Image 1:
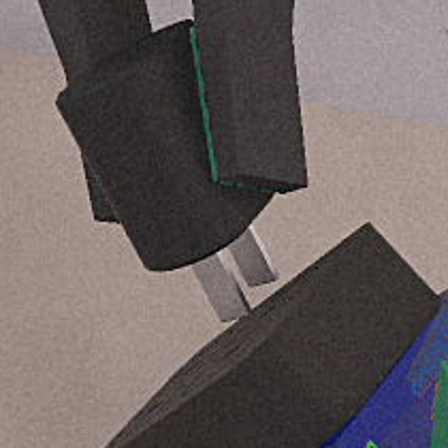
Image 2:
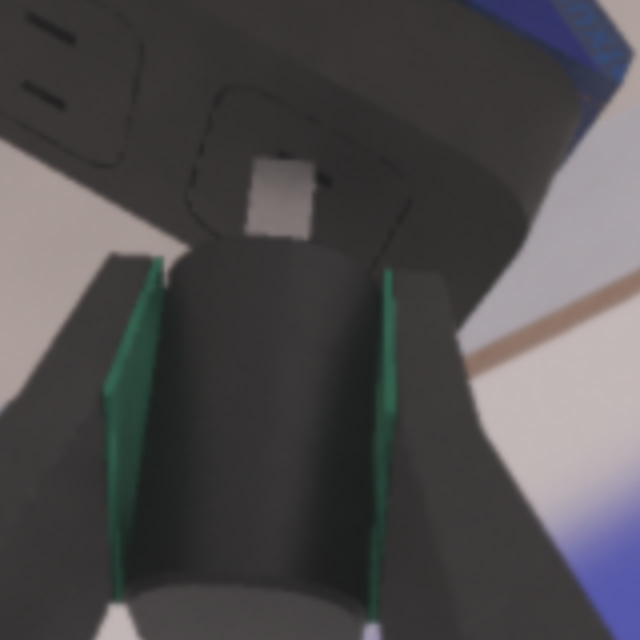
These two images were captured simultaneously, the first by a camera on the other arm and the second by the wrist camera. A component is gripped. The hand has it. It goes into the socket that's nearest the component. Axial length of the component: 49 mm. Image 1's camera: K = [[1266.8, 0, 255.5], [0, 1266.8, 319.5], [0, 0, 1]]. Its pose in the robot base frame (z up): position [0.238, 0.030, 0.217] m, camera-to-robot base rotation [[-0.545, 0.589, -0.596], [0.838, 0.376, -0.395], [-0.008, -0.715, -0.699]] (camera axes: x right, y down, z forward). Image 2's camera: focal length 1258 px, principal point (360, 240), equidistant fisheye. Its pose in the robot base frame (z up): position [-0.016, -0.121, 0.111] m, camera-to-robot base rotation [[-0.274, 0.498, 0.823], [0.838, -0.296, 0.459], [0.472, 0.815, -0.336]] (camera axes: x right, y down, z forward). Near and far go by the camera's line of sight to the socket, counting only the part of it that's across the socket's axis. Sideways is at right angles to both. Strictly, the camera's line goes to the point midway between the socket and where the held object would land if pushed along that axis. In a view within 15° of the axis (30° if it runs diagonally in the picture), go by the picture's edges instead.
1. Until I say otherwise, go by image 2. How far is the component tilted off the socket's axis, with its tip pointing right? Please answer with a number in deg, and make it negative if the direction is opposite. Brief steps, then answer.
Tip at (285, 197)
30 mm back along its center line: (262, 446)
If it were straight, that would be at (150, 413)
The difference has a component of 111.7 px right
At about 10.33 px/mm, that's 111.7 / 10.33 = 10.8 mm
Its tail end leans asin(10.8 / 30) = 21° that way, so its tip points left
So: -21

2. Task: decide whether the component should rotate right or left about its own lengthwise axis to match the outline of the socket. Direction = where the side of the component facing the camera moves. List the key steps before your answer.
Across its tip, its midline runs from (256, 195) to (313, 199)
Matched to the socket, that would run from (257, 191) to (312, 203)
So it's rolled about 14° left
So: right

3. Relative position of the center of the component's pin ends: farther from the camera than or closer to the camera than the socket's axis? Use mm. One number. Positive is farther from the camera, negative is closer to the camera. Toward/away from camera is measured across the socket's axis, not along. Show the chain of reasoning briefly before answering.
Image 2: tip at (285, 197), socket at (291, 199)
Image 1: tip at (251, 300), socket at (250, 330)
Let g be the gap along the axis, d the offset away from image 2's camera, and s the offset to the right in image 2
s ≈ -0.7 mm
In image 2 it looks 0.2 mm out along the axis: 0.82 g + 0.57 d = 0.2
In image 1 it looks 4.0 mm across the axis (right is positive): -0.85 d + 0.52 s = 4.0
Solving: g = 3.8 mm, d = -5.1 mm
So: -5.1
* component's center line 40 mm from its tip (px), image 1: (150, 106)
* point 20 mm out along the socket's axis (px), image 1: (174, 250)
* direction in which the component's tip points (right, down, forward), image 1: [0.43, 0.83, 0.35]
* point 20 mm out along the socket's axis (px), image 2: (209, 331)
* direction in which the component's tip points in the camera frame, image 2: [0.04, -0.82, 0.57]
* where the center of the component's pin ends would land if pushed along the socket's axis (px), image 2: (299, 174)
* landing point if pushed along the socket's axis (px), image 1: (265, 314)

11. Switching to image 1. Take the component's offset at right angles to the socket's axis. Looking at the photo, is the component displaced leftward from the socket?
No

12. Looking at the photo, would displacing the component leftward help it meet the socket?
Yes
